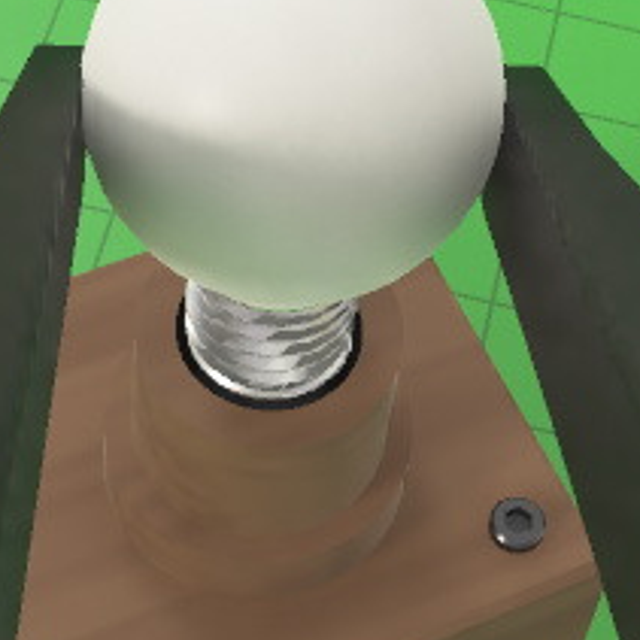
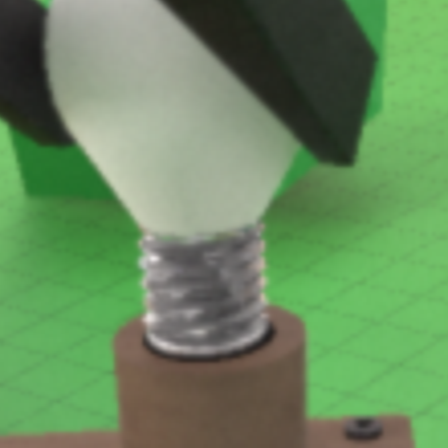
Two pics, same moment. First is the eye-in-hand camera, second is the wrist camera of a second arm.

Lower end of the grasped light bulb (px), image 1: (268, 330)
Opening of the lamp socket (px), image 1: (269, 329)
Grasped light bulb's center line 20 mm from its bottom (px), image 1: (286, 163)
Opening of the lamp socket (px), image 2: (208, 335)
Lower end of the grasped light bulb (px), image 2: (206, 334)
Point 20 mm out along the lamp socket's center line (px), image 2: (198, 128)
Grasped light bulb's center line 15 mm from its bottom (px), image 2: (198, 181)
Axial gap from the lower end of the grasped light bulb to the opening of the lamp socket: 0.02 cm
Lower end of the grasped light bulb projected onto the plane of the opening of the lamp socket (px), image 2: (206, 336)
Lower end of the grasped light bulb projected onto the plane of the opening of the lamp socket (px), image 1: (268, 332)
